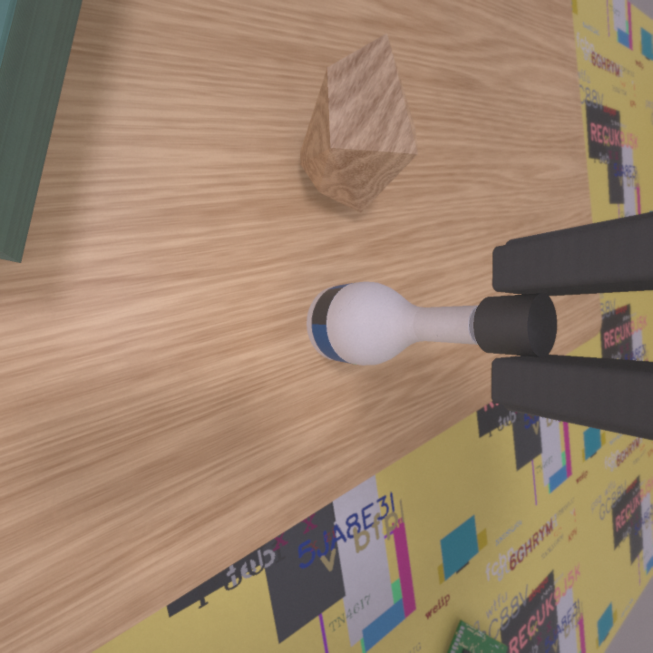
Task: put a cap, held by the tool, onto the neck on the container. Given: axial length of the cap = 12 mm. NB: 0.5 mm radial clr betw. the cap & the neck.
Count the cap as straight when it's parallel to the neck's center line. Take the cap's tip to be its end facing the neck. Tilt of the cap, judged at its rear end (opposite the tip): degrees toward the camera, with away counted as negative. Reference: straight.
-3°
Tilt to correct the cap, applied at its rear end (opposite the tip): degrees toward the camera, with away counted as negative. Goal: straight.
3°
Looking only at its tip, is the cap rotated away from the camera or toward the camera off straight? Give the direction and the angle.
Toward the camera, 3°
